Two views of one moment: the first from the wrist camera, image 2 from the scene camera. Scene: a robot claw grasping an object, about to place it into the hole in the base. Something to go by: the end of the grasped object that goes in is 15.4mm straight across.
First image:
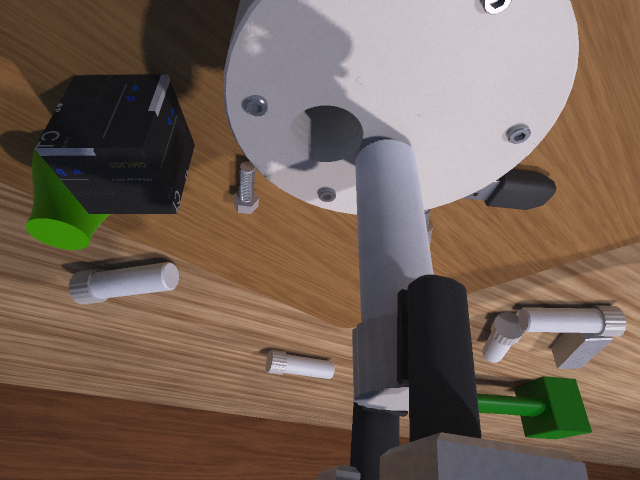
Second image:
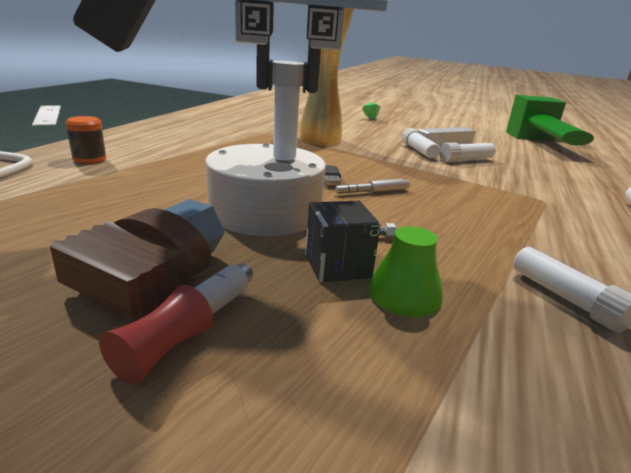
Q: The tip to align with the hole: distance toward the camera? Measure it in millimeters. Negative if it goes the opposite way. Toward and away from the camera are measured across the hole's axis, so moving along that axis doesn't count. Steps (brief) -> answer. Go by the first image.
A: The first image: tip at (385, 159), hole at (325, 135)
The second image: tip at (284, 157), hole at (278, 167)
Let g be the gap along the axis, d the offset away from the first image's camera, and s the offset to the right in the first image
s ≈ 14.6 mm
In the first image it looks 5.7 mm out along the axis: 0.68 g + 0.73 d - 0.07 s = 5.7
In the second image it looks 3.6 mm across the axis (right is positive): 0.96 d - 0.27 s = 3.6
Solving: g = 1.5 mm, d = 7.9 mm
Answer: 7.9

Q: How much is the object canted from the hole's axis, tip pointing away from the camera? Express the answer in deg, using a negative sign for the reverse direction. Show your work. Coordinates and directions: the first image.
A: Tip at (385, 159)
50 mm back along its center line: (402, 352)
If it were straight, that would be at (402, 352)
The difference has a component of 0.0 px toward the camera
At about 1.7 px/mm, that's 0.0 / 1.7 = 0.0 mm
Its rear end leans asin(0.0 / 50) = 0° that way
Answer: 0

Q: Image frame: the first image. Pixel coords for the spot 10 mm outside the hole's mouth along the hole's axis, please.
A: (325, 166)

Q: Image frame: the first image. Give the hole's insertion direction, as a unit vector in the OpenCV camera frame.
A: [0.02, -0.84, 0.54]

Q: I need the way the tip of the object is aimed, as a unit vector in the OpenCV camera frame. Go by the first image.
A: [0.02, -0.84, 0.54]

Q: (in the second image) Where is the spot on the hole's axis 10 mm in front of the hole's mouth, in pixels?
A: (279, 151)

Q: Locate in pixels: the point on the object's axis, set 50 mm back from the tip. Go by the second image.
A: (287, 77)

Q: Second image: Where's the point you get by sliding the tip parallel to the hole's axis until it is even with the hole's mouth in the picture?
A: (284, 159)

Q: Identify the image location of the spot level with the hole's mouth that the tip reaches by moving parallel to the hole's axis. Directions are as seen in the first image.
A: (384, 155)
